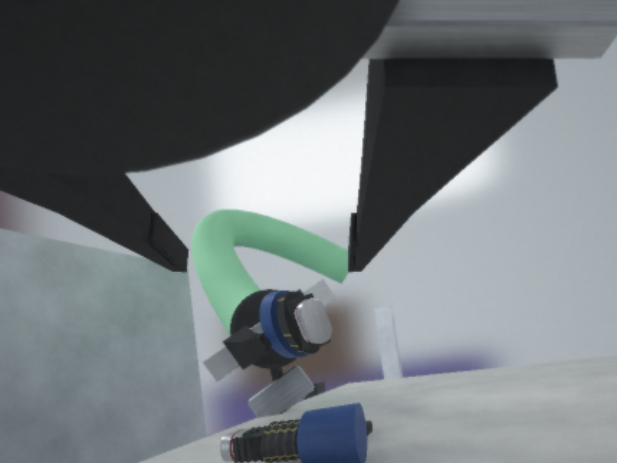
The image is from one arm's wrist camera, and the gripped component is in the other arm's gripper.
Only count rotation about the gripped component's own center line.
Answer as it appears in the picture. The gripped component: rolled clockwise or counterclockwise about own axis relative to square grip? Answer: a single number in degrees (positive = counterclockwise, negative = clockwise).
-14

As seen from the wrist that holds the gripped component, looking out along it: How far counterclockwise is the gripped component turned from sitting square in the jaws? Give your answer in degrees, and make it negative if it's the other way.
+14
